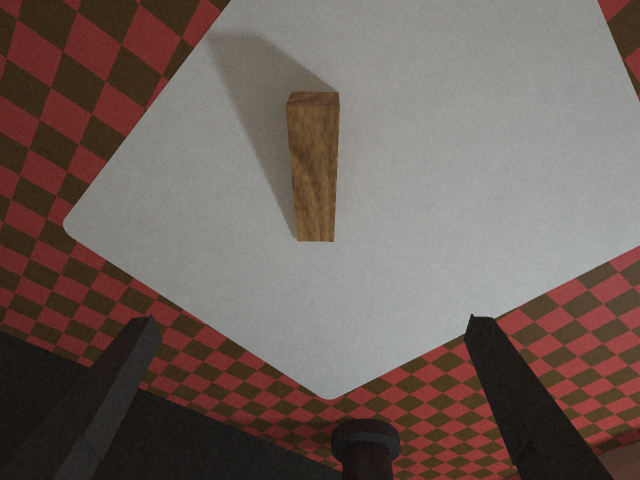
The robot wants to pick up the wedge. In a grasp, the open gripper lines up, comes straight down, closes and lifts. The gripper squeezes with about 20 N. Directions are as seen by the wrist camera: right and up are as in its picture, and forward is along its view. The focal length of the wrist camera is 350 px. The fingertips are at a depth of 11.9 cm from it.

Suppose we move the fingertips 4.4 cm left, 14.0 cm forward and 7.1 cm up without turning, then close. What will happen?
A finger hits the wedge on the way in.

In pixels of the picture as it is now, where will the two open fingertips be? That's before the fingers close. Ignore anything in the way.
(186, 185) and (327, 183)

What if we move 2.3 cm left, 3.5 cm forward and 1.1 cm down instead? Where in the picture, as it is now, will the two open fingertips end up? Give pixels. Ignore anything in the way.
(143, 332) and (380, 332)

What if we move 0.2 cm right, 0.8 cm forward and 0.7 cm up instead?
(174, 303) and (463, 302)

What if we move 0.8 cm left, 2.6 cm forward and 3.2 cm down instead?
(168, 388) and (420, 389)

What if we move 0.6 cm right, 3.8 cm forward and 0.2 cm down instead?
(209, 311) and (443, 310)
